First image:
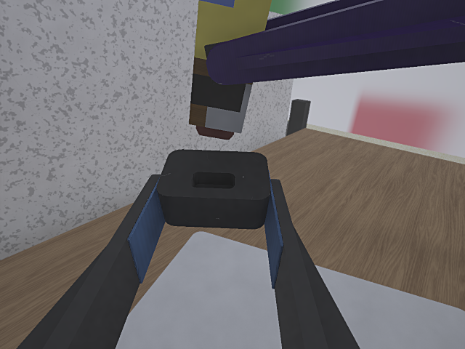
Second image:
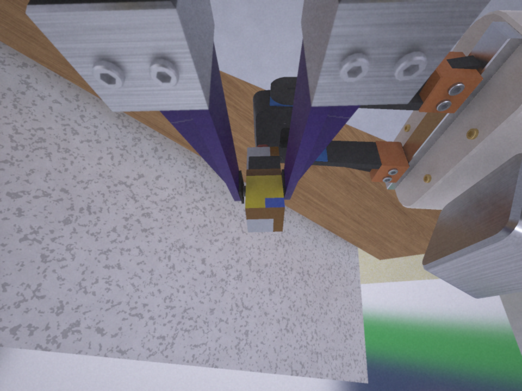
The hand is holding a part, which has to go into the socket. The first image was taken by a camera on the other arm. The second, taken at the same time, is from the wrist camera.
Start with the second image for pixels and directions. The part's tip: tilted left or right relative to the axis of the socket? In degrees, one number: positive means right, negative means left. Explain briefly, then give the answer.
Tip at (262, 153)
30 mm back along its center line: (264, 195)
If it were straight, that would be at (269, 200)
The difference has a component of 3.8 px left
At about 2.17 px/mm, that's 3.8 / 2.17 = 1.8 mm
Its rear end leans asin(1.8 / 30) = 3° that way, so its tip points right
Answer: +3
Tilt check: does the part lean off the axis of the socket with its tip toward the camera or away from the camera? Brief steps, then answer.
If it were straight, the part would be seen about 48° from end-on
It's seen about 38° from end-on
Its rear end leans 48 - 38 = 10° toward the camera, so its tip points away from the camera
Answer: Away
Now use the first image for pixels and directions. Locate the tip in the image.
(214, 134)
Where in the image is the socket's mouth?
(213, 180)
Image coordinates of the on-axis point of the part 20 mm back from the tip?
(223, 78)
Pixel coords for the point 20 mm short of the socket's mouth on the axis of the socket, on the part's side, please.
(211, 130)
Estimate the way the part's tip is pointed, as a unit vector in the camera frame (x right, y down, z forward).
[-0.18, 0.78, 0.59]
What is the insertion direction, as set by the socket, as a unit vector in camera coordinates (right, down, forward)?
[-0.03, 0.74, 0.67]
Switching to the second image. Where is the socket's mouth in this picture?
(287, 138)
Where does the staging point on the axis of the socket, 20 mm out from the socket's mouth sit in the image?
(293, 165)
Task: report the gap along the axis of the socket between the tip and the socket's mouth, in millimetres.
9.3
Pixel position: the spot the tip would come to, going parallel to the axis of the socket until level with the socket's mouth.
(261, 141)
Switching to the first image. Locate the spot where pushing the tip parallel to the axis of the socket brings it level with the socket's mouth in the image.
(215, 154)
